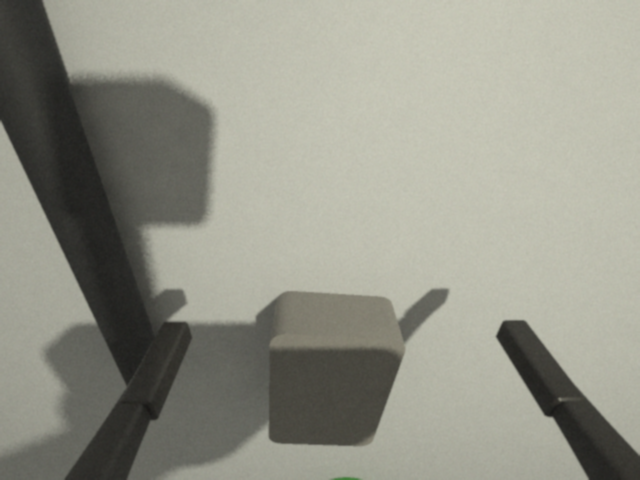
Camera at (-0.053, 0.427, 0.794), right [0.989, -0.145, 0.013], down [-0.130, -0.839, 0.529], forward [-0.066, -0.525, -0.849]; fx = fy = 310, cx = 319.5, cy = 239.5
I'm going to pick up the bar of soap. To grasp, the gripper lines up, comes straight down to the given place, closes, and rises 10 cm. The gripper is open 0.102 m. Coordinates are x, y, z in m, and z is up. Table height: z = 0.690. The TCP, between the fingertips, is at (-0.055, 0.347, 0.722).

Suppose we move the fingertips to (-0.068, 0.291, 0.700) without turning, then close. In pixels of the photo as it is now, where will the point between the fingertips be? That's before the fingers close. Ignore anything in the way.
(327, 374)

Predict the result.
It's held firmly, and lifts cleanly.
